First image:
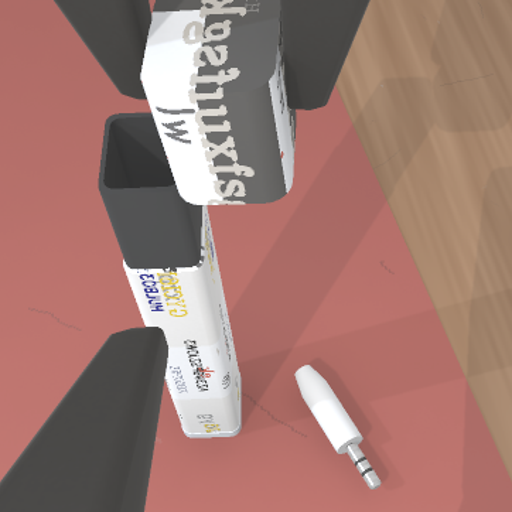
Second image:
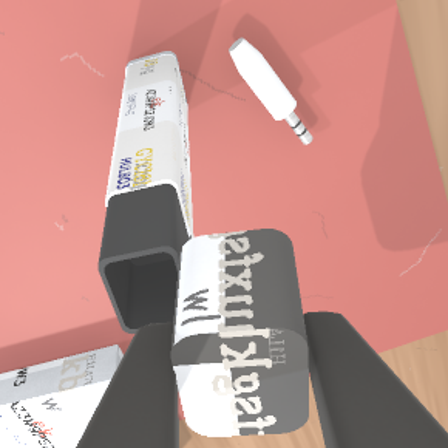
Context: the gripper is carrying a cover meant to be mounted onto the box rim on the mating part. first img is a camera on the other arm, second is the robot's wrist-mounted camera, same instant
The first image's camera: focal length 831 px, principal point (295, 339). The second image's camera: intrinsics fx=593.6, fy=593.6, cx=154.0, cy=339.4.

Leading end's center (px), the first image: (238, 151)
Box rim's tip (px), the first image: (143, 151)
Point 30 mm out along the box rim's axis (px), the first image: (105, 11)
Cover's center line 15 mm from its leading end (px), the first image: (224, 88)
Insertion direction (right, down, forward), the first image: [0.03, 0.50, 0.87]
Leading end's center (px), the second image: (239, 285)
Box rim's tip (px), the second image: (147, 292)
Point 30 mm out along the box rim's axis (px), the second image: (142, 413)
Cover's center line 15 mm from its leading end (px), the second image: (241, 340)
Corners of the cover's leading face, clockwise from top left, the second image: (175, 237), (292, 224), (295, 328), (194, 336)
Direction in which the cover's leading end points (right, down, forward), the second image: [0.08, -0.69, 0.72]
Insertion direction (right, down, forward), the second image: [0.02, -0.68, 0.73]
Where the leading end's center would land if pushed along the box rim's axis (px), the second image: (238, 283)
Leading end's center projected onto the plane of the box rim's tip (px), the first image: (239, 154)
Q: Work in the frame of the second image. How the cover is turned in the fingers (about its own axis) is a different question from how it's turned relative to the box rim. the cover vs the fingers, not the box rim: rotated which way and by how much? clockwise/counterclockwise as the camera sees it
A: counterclockwise, 4°
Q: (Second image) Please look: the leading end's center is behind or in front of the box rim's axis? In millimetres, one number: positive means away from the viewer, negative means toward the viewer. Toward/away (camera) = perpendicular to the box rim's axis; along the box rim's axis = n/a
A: -1.3
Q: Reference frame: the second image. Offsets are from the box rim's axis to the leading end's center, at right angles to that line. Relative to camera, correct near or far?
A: Far
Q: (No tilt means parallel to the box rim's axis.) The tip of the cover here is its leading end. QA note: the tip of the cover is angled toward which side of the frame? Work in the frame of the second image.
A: Right
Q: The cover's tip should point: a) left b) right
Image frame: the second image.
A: a
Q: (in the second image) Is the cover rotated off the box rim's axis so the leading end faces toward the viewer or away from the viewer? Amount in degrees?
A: 1° toward
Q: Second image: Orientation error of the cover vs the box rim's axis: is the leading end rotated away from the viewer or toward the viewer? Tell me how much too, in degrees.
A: 1° toward
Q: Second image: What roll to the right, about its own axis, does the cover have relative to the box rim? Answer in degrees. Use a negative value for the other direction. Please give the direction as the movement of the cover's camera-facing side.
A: 4
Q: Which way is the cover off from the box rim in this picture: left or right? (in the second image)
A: right
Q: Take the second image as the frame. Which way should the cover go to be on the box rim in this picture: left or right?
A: left
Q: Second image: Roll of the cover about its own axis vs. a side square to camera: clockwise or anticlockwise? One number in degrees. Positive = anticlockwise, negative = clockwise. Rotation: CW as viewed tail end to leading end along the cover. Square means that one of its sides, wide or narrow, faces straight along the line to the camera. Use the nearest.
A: 4
